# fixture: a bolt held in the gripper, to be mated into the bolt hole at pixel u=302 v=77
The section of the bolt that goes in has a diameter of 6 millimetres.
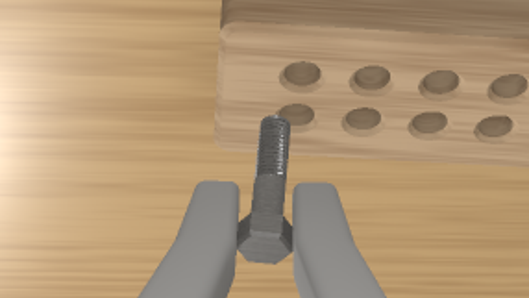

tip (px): [275, 124]
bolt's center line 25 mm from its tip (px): [264, 236]
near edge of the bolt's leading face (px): [275, 114]
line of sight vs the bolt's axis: 51°
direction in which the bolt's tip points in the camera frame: [0.06, -0.68, 0.73]
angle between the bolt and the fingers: 28°
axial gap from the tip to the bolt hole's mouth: 10.6 mm
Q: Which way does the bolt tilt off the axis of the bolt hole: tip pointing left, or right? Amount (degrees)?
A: right, 4°
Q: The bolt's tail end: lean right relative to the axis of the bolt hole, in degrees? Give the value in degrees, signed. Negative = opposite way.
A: -4
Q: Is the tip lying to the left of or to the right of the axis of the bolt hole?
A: left
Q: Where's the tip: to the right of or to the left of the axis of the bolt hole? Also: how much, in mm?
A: left, 5.2 mm
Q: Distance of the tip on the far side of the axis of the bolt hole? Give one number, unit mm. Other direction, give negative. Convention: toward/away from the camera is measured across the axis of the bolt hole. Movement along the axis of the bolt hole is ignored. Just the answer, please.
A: 1.4
